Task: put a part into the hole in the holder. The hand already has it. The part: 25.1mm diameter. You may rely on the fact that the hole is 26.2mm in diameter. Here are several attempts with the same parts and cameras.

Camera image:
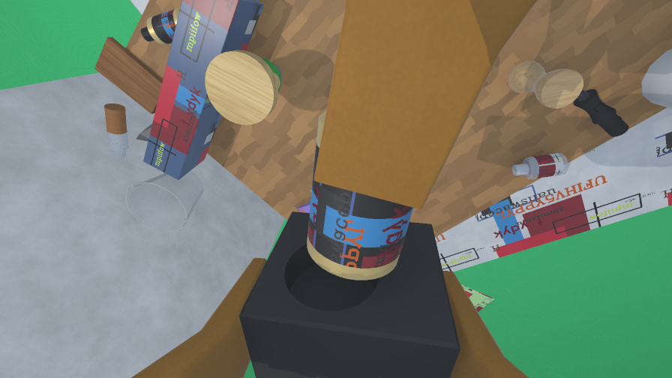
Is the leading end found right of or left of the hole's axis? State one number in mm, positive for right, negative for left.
5

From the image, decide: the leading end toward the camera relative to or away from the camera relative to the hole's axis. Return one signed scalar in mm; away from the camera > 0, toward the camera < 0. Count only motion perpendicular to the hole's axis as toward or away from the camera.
3

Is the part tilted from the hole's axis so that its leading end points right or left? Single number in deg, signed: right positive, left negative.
-7

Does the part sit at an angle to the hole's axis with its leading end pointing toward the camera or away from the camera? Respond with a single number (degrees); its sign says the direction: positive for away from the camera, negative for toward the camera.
-4
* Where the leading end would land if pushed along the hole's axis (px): [351, 262]

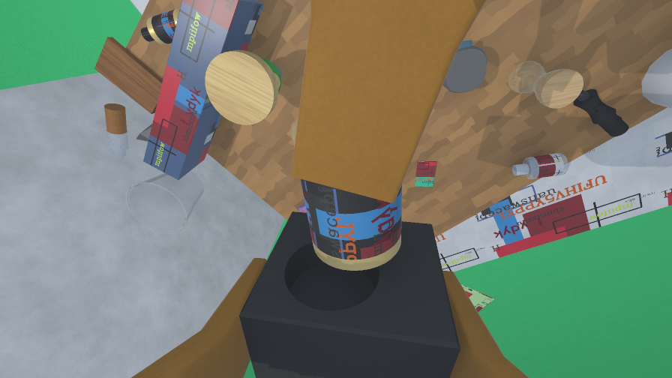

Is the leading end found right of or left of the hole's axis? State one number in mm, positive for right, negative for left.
7

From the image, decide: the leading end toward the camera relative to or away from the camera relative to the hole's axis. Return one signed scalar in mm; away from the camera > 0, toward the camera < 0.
7

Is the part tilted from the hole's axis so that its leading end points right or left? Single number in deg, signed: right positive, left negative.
6

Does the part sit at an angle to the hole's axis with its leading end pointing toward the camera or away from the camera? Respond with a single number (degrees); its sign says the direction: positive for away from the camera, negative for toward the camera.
-1
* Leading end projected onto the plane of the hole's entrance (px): [356, 252]

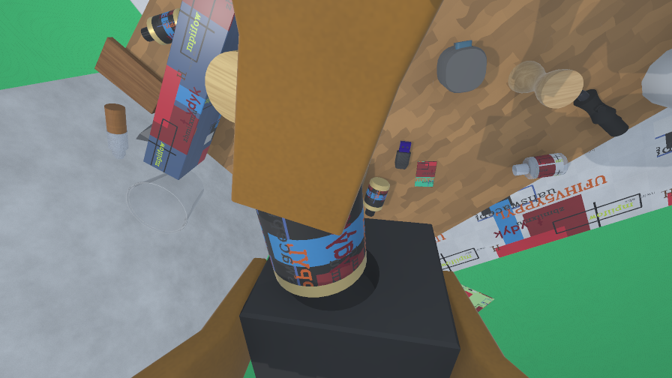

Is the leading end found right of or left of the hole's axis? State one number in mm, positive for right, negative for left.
-3

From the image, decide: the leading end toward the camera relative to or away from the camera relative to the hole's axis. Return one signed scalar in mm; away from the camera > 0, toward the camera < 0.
1

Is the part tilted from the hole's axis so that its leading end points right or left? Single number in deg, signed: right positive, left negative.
6

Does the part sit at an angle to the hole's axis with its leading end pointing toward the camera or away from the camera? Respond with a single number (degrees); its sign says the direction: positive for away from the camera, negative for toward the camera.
-2
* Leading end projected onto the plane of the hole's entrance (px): [321, 268]
